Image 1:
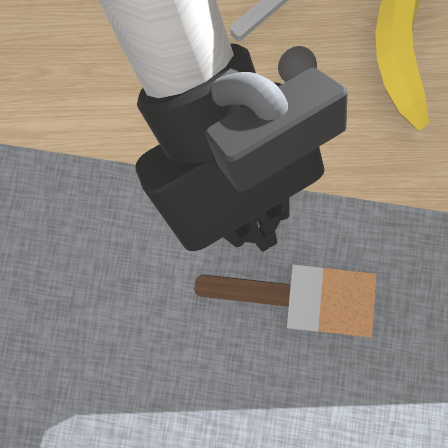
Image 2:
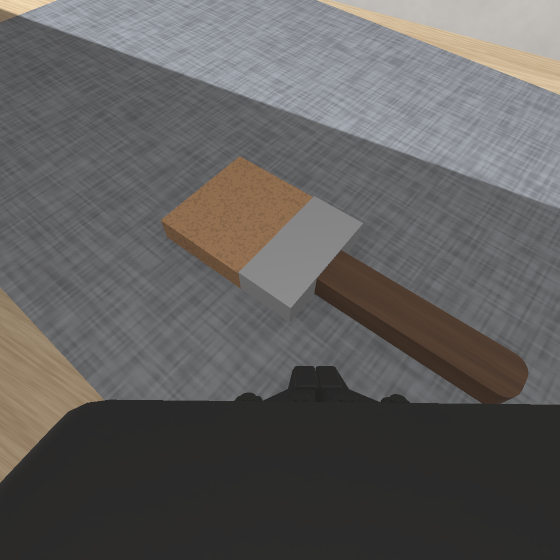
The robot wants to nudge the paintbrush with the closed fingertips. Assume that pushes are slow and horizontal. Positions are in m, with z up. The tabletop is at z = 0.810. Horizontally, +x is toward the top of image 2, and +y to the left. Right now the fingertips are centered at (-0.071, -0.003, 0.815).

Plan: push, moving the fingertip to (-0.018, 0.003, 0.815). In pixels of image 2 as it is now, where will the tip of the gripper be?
(294, 262)

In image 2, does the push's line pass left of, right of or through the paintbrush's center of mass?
Left of it

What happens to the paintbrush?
It slides, and turns clockwise by about 15° (seen from above).

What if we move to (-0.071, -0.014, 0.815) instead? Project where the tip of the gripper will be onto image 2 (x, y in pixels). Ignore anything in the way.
(345, 384)

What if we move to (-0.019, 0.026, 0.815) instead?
(240, 263)
